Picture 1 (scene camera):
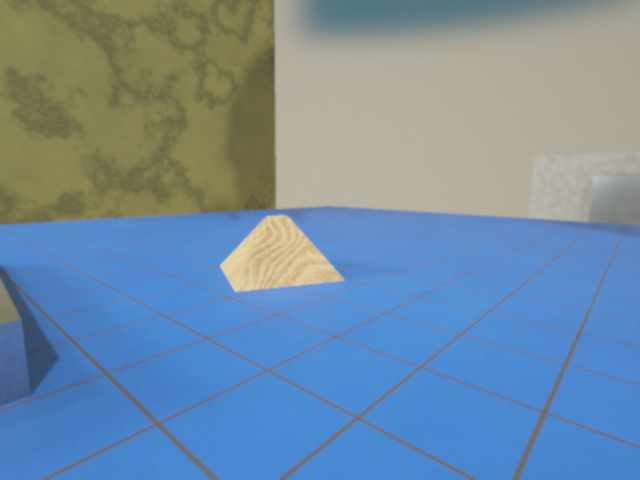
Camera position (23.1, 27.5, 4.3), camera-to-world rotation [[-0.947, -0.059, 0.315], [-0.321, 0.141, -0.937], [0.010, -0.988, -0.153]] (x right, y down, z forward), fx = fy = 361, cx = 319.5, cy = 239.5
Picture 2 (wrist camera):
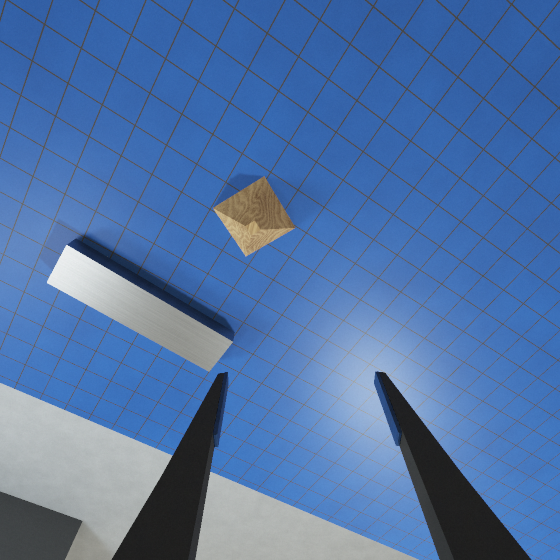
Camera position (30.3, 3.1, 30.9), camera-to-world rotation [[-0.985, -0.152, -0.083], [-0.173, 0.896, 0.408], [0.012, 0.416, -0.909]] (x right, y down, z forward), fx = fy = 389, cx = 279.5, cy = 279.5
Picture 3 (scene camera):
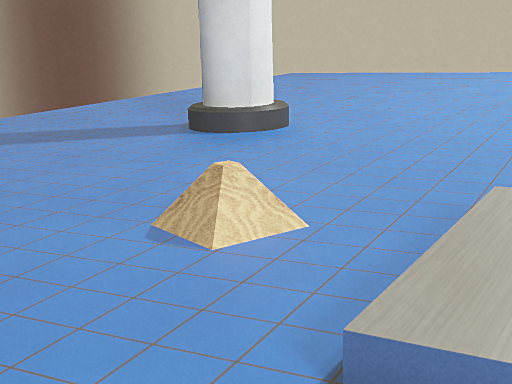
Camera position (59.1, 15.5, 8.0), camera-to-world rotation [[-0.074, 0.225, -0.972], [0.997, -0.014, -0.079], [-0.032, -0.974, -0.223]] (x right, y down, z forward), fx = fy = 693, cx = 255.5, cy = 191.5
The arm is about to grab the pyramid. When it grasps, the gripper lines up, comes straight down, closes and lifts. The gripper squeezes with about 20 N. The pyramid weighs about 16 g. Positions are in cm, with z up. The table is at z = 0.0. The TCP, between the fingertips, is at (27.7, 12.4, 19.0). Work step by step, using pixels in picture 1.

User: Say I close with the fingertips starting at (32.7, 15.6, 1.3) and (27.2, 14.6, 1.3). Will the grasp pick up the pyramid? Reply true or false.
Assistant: Open fingertips: (188, 255) and (324, 261)
Their height above the table: 1.3 cm
Way in: clear.
Between the pads: nothing. They close 0.9 cm to the side of it.
Answer: false
